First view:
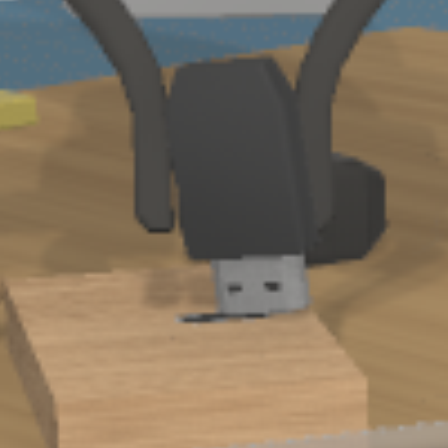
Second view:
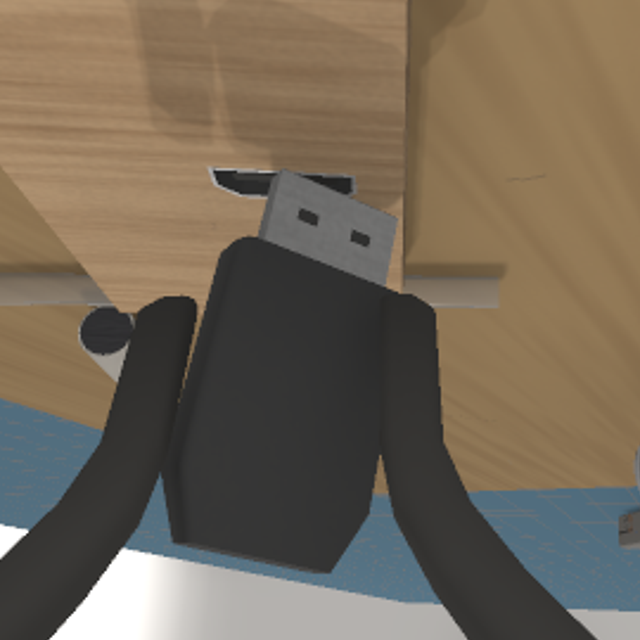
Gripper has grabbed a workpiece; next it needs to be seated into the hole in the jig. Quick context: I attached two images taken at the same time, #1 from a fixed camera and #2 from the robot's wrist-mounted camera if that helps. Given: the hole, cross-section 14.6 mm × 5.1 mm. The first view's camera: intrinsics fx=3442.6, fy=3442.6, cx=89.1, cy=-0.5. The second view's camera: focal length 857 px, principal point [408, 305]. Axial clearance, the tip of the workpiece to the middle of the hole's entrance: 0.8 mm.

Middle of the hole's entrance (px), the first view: [227, 316]
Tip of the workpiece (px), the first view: [262, 310]
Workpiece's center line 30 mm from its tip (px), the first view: [232, 115]
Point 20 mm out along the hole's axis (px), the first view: [221, 185]
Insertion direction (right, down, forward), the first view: [0.05, 0.99, 0.14]
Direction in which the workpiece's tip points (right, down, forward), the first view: [0.16, 0.98, 0.15]
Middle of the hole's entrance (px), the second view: [284, 185]
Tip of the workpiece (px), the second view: [333, 199]
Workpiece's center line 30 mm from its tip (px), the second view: [271, 473]
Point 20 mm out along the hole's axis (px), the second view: [262, 362]
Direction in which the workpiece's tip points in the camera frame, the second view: [0.16, -0.91, 0.37]
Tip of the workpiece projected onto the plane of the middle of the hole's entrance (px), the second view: [333, 193]
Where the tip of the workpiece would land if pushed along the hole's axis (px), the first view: [263, 315]

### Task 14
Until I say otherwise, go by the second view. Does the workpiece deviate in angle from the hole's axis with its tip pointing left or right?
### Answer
Right

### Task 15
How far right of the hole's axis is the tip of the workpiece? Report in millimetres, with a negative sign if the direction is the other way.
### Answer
5.3

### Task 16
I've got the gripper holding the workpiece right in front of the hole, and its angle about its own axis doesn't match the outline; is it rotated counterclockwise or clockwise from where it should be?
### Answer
It's rotated 31° clockwise from where it should be.

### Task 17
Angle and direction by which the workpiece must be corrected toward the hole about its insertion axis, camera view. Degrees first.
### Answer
31° counterclockwise
